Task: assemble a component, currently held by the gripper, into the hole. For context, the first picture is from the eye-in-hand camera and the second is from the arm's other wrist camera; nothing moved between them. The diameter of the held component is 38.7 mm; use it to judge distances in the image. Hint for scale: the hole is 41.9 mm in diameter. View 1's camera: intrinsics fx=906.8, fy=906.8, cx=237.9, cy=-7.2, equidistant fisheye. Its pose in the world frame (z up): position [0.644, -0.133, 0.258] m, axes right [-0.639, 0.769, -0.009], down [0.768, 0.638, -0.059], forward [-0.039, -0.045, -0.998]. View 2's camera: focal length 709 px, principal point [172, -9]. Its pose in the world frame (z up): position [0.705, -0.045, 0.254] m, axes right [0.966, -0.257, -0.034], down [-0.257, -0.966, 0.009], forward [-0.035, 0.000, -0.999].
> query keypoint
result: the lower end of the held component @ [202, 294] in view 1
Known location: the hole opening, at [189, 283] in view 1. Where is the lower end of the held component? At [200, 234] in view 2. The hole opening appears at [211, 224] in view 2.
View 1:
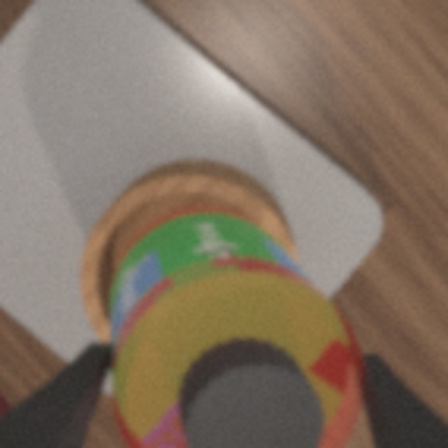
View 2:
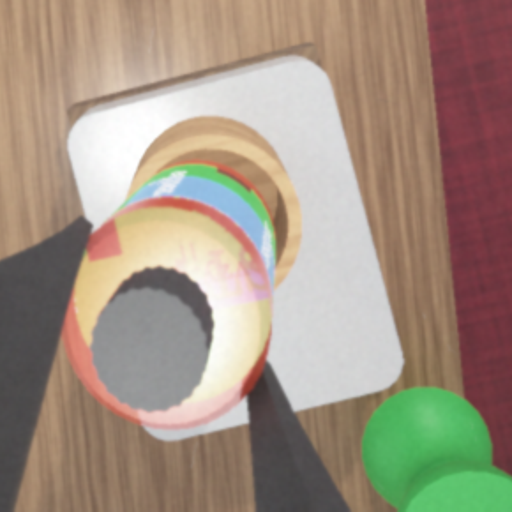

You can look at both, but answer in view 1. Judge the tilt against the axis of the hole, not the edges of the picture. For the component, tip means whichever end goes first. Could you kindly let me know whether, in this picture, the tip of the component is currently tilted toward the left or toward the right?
The tip is tilted toward the left.

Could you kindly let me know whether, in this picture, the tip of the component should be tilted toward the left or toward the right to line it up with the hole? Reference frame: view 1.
The tip should be tilted toward the right.

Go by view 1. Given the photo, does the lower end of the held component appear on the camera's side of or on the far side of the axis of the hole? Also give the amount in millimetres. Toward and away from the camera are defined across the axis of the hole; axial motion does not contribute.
camera's side, 1.5 mm

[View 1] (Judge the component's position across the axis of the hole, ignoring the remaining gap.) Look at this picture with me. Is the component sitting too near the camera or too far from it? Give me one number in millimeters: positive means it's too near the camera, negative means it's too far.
+1.5 mm

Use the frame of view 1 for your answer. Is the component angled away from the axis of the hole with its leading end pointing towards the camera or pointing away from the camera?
away

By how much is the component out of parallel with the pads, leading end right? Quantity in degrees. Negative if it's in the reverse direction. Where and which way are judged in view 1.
-9

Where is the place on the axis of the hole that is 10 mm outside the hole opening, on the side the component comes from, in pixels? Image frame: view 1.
[186, 295]

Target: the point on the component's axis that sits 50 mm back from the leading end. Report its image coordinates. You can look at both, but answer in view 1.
[235, 377]

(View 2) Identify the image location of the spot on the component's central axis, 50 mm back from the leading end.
[168, 304]

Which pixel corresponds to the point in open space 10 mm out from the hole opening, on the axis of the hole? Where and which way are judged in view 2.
[212, 237]

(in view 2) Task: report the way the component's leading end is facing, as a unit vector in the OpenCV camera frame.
[0.16, 0.08, 0.98]

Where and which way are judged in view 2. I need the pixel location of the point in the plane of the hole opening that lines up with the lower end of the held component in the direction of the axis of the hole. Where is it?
[199, 219]

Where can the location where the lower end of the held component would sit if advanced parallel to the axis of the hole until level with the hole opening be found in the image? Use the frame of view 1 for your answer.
[204, 280]

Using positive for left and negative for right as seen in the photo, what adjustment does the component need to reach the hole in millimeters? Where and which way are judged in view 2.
-3.2 mm
